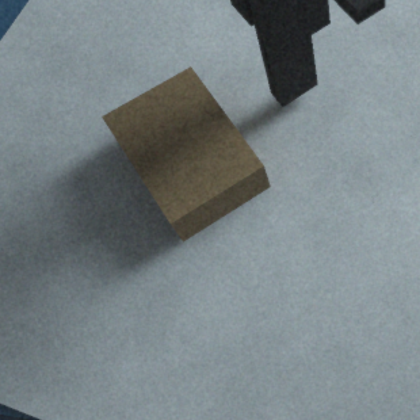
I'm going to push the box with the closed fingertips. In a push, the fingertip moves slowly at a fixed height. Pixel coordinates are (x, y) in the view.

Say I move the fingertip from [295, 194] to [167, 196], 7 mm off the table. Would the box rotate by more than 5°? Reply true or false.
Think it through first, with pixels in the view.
In the view, it goes mostly left.
The center of mass is at [187, 152].
The push's line passes below the center of mass.
Pushing left, below the center of mass, turns it clockwise.
Answer: true
